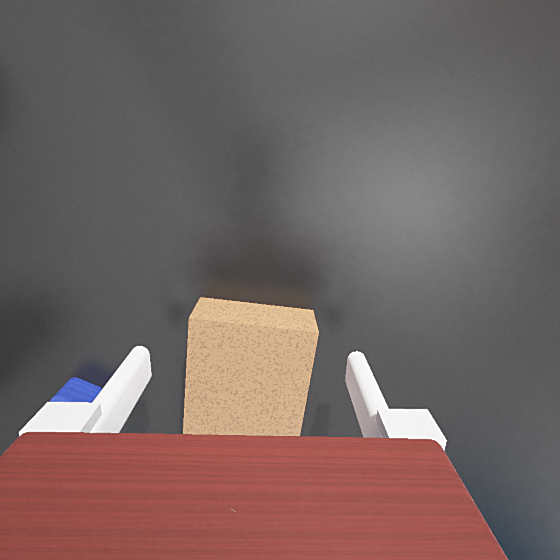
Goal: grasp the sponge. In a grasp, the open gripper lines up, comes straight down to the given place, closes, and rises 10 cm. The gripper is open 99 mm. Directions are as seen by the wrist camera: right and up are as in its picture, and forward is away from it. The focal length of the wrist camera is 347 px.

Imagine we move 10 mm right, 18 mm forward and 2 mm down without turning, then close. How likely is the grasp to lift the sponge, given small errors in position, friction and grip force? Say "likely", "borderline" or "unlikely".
likely

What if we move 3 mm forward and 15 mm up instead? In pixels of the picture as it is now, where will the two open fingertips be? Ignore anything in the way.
[152, 333] and [345, 338]

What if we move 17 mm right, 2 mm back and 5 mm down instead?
[182, 376] and [380, 380]

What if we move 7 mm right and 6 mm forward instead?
[167, 361] and [357, 365]

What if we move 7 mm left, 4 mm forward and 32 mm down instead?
[141, 424] and [332, 427]

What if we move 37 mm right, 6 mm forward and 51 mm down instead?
[226, 458] and [414, 461]

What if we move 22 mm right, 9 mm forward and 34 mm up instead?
[197, 295] and [383, 300]
